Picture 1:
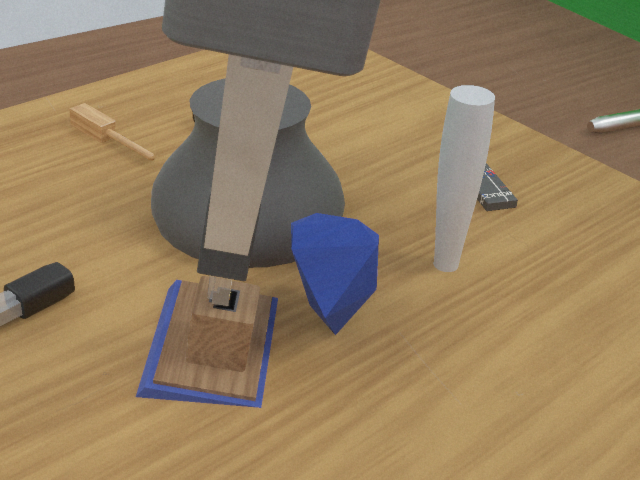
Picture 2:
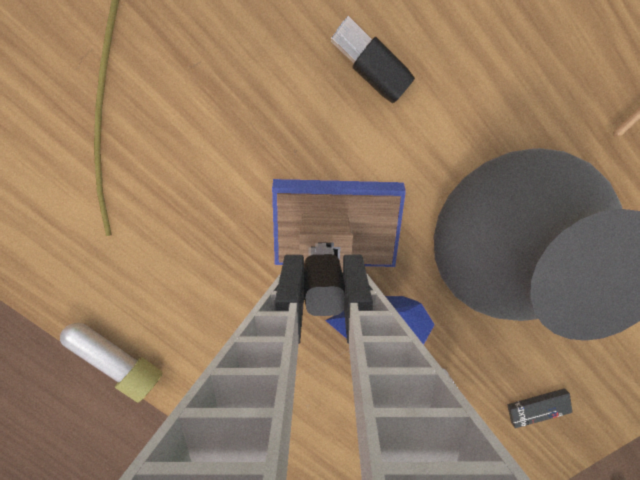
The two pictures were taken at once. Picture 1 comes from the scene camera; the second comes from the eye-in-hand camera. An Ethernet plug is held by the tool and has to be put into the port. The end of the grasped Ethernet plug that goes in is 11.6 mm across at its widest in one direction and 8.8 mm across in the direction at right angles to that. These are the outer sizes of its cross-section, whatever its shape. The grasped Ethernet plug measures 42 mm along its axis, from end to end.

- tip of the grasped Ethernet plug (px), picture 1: [221, 296]
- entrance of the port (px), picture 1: [226, 299]
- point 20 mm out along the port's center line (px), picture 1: [233, 260]
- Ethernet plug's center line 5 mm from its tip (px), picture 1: [222, 286]
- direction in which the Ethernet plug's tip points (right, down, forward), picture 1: [-0.15, 0.83, 0.54]
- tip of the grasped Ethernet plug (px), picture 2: [320, 253]
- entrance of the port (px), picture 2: [325, 255]
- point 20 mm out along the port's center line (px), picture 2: [326, 275]
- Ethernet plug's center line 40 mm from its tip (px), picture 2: [325, 299]
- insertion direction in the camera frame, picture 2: [-0.02, -0.42, 0.91]
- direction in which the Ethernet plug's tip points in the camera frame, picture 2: [-0.05, -0.39, 0.92]
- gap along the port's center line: 3 mm
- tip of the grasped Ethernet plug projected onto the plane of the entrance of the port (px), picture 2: [320, 251]
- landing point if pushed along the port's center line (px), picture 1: [220, 301]

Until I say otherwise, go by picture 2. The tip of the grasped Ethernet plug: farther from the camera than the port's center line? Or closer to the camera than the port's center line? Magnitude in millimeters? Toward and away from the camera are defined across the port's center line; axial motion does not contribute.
closer, 2 mm

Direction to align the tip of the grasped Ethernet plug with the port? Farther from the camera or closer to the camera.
farther

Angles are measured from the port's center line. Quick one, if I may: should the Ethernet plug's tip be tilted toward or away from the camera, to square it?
Toward

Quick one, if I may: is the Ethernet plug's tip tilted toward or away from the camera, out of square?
Away

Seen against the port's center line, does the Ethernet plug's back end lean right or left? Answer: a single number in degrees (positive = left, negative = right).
-2

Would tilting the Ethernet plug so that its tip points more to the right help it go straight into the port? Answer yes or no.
yes
